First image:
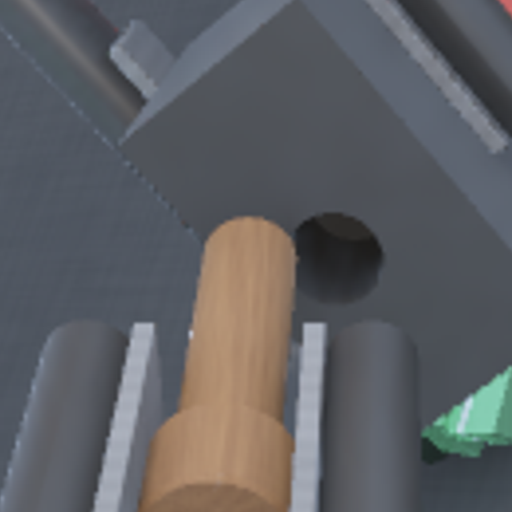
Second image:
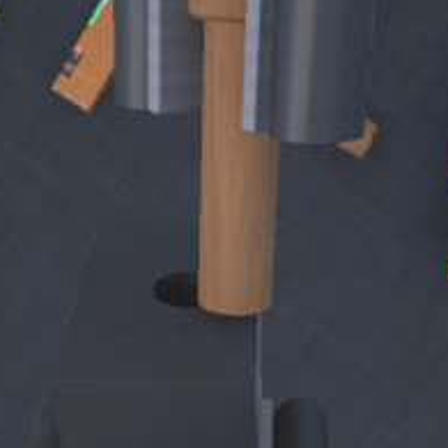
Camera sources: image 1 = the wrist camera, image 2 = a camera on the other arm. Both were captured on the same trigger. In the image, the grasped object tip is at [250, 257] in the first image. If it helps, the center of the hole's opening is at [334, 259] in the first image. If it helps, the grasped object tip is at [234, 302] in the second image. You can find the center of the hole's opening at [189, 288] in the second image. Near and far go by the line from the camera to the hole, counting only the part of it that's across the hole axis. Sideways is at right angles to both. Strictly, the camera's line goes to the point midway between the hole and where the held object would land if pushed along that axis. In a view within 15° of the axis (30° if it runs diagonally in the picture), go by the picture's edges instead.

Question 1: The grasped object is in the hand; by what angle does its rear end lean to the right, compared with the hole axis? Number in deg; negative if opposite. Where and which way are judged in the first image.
+7.2
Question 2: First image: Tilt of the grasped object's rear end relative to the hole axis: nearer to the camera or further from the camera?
Further
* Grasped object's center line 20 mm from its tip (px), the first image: [235, 374]
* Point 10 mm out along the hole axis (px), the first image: [323, 298]
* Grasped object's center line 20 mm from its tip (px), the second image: [241, 136]
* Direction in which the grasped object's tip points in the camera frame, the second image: [-0.05, 0.89, 0.45]
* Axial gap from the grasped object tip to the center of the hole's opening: 1.0 mm
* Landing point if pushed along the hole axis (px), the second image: [234, 309]
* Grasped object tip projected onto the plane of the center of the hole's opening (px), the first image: [251, 254]
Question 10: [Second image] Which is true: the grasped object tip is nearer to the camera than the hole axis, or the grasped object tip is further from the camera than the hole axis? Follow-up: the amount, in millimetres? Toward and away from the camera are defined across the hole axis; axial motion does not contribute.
Nearer, 5.8 mm
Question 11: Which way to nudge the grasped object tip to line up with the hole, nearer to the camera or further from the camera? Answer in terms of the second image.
Further
